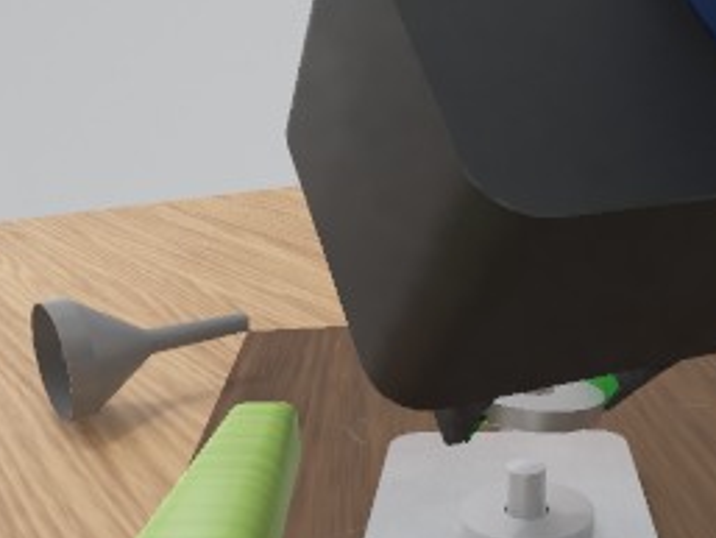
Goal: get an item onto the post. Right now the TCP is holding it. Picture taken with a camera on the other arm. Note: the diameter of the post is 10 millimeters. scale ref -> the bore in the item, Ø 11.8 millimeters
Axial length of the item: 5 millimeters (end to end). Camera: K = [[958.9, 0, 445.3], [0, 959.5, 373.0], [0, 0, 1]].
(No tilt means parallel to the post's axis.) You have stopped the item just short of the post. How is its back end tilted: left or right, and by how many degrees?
Right, 6.5°

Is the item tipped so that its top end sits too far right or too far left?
right

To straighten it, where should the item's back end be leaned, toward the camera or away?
It should be leaned toward the camera.

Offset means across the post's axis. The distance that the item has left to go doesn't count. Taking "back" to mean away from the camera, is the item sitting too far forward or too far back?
too far forward

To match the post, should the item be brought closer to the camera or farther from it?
Farther
